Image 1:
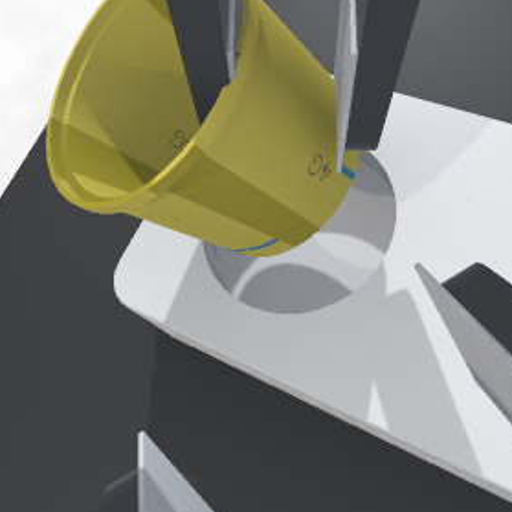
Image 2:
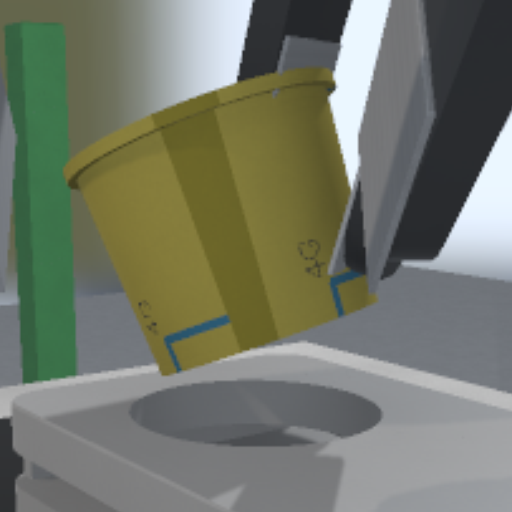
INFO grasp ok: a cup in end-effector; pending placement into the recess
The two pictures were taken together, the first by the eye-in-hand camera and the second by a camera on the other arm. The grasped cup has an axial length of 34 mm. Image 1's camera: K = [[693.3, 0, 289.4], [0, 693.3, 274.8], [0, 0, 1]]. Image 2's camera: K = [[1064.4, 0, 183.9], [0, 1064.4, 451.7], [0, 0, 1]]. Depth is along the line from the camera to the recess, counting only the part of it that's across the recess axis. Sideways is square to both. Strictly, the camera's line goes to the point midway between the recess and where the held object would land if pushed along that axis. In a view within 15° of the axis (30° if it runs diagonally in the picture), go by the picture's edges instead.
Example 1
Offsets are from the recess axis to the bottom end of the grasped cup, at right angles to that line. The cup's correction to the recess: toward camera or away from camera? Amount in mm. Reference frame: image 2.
Toward camera, 5.7 mm.
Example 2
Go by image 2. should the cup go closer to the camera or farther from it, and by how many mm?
closer to the camera, 5.7 mm
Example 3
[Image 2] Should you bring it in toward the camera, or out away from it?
In toward the camera
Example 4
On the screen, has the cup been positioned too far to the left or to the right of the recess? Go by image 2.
It has been positioned too far to the right.
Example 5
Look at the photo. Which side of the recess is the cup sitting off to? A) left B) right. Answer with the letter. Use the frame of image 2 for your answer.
B
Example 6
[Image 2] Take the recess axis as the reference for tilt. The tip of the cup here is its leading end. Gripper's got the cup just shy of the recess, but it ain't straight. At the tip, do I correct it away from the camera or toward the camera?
Away
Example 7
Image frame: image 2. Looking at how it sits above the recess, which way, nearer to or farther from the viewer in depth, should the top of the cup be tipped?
Toward the viewer
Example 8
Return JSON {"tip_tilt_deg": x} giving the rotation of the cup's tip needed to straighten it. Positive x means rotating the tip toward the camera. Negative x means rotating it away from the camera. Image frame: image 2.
{"tip_tilt_deg": -9}
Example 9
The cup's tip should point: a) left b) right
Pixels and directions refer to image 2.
a
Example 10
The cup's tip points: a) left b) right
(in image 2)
b
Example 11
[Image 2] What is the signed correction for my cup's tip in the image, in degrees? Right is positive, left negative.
-20°
